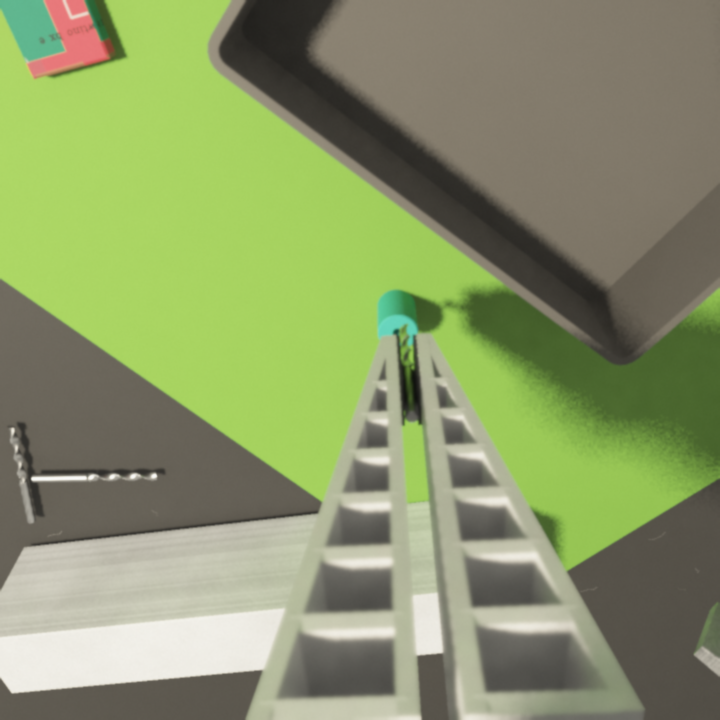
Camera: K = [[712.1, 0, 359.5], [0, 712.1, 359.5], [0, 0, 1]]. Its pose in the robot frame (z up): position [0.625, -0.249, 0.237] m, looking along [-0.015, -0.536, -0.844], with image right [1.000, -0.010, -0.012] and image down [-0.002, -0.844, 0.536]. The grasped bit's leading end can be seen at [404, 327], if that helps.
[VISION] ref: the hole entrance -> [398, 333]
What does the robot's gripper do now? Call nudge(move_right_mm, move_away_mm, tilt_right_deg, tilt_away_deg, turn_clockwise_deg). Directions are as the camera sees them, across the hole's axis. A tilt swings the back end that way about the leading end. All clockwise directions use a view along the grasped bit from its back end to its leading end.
nudge(-1.9, 6.9, 0, 4, 0)

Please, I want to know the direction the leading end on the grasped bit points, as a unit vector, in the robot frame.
[0.00, -0.06, -1.00]

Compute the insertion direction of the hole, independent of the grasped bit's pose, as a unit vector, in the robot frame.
[0.00, 0.00, -1.00]

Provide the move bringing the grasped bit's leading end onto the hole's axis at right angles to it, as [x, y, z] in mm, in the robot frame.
[-1.4, -7.0, 0.0]
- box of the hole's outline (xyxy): [392, 328, 403, 337]
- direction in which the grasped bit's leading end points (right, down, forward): [0.01, -0.48, 0.88]

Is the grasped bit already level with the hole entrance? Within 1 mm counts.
no
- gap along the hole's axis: 0.85 cm
